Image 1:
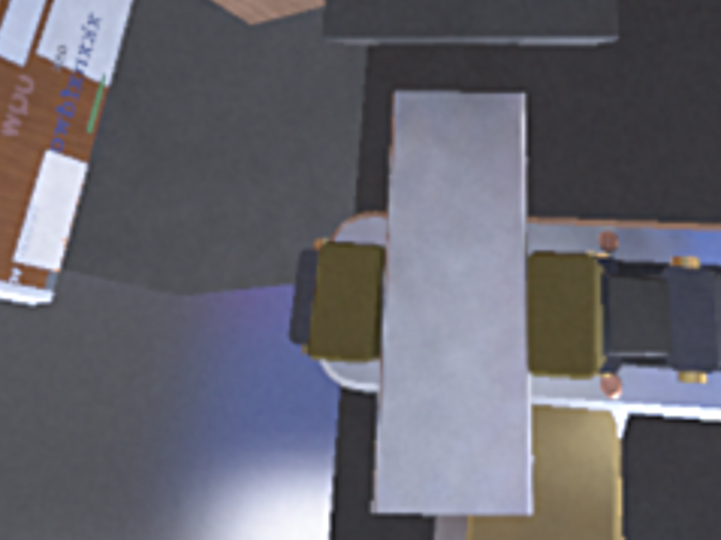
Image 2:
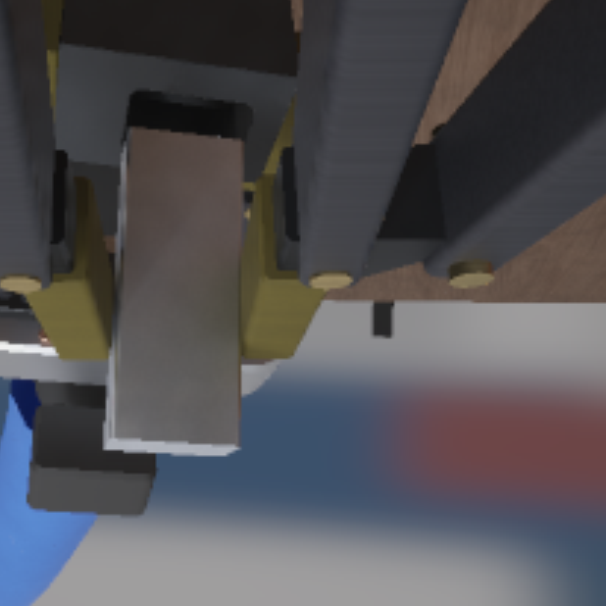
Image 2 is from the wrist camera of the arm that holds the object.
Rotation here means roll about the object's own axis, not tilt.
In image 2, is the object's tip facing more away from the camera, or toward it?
away

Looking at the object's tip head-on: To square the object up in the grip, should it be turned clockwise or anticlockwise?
clockwise

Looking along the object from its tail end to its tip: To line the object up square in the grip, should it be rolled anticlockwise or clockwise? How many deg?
anticlockwise, 10°
